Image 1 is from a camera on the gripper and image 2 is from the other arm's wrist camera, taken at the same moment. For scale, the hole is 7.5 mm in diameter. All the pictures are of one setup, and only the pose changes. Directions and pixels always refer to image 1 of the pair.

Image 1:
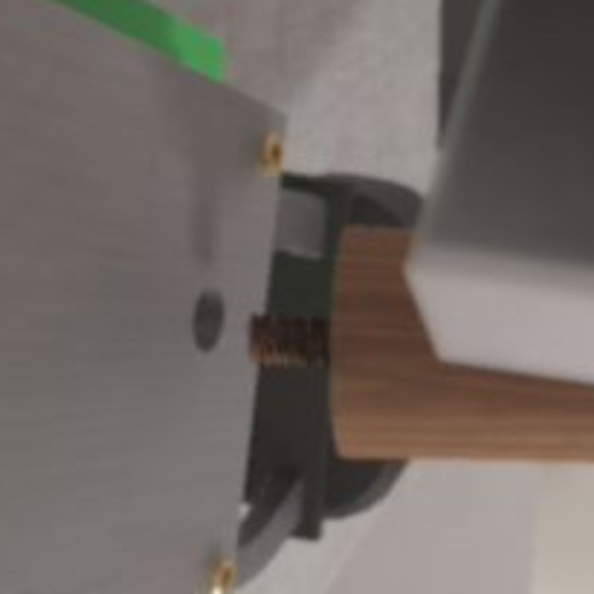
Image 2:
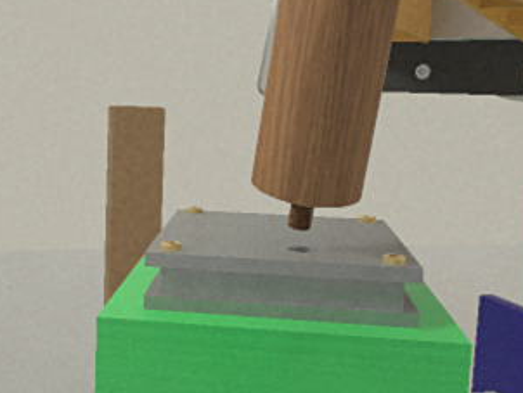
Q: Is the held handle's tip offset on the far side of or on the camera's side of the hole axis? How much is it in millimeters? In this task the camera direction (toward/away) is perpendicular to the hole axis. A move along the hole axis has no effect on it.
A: Camera's side, 0.6 mm

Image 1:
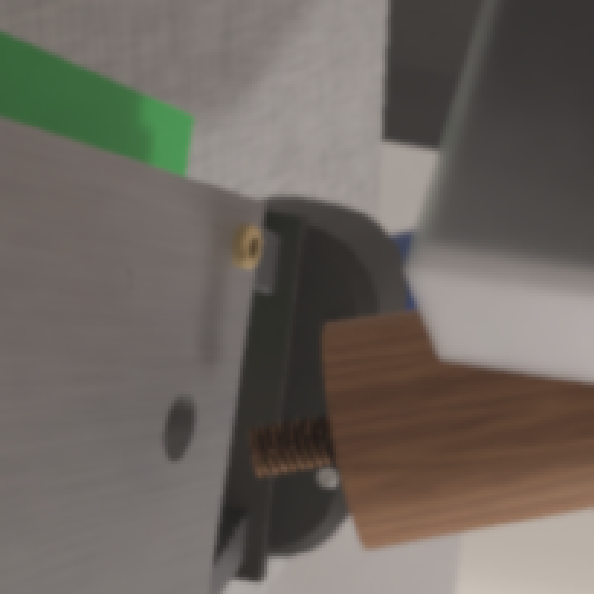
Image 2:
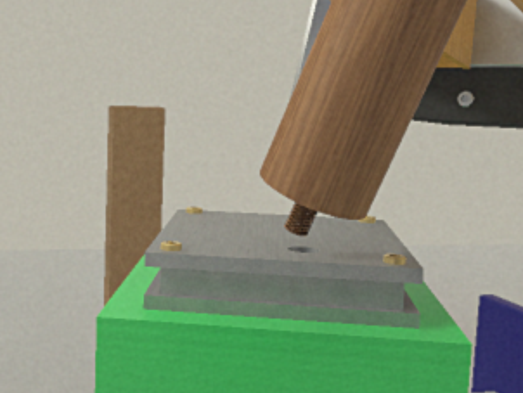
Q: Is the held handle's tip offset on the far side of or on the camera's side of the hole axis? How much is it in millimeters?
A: Far side, 7.6 mm

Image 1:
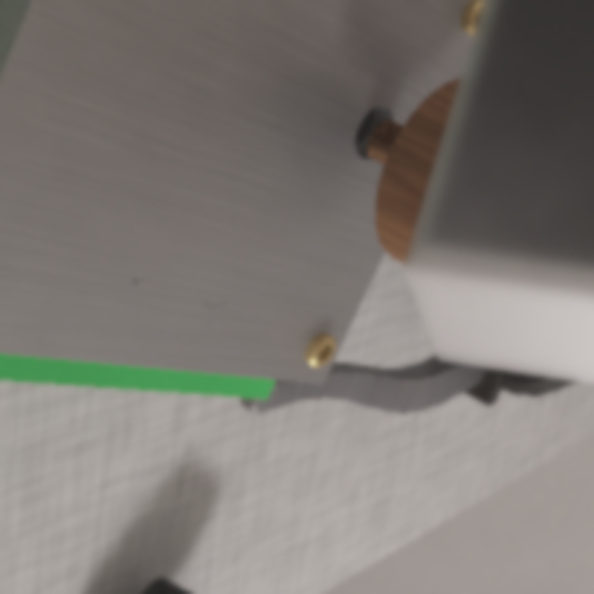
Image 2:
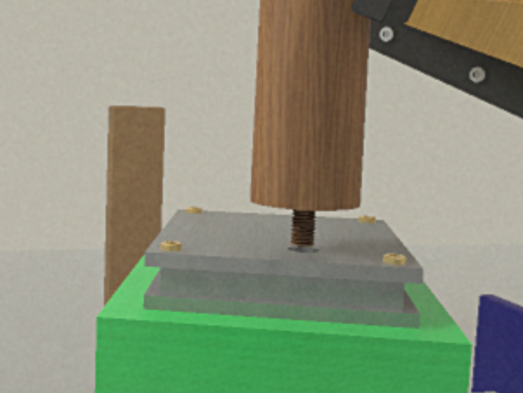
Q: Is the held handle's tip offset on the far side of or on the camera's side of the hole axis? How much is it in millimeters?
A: Far side, 0.2 mm

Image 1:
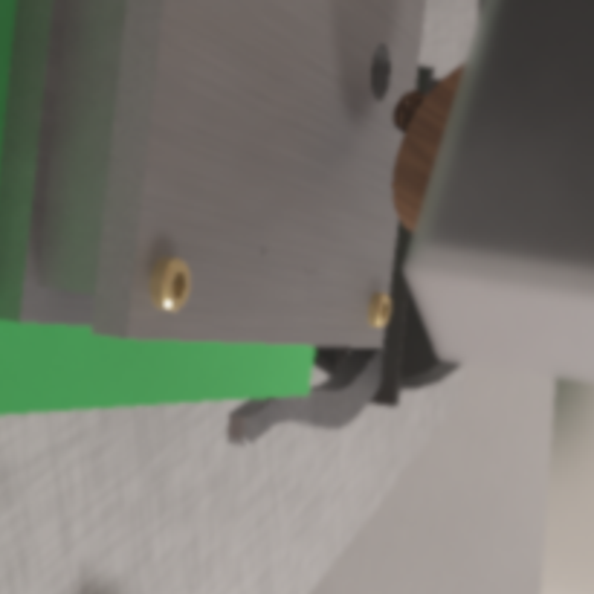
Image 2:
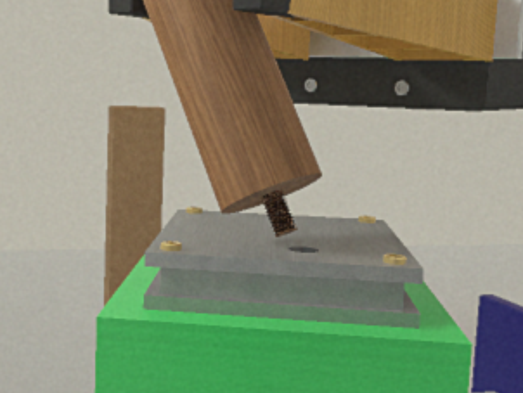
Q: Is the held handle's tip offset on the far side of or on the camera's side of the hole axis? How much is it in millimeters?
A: Far side, 0.1 mm
